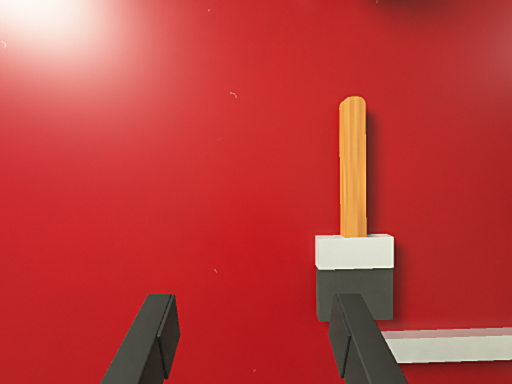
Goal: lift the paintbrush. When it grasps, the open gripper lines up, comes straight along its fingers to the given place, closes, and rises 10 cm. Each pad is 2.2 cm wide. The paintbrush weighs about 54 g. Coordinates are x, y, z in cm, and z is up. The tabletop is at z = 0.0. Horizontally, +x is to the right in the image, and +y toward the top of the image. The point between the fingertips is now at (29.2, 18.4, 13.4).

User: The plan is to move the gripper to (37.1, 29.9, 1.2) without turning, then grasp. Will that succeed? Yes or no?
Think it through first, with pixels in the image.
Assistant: Open fingertips: (313, 106) and (390, 106)
Their height above the table: 1.2 cm
Way in: clear.
The fingers overlap it by 0.4 cm from their tips.
Width at the pads: 1.8 cm
Once gripped, the pads press on it head-on.
Weight: about 54 g
Center of mass: (353, 238)
The pads can hold that.
Answer: Yes
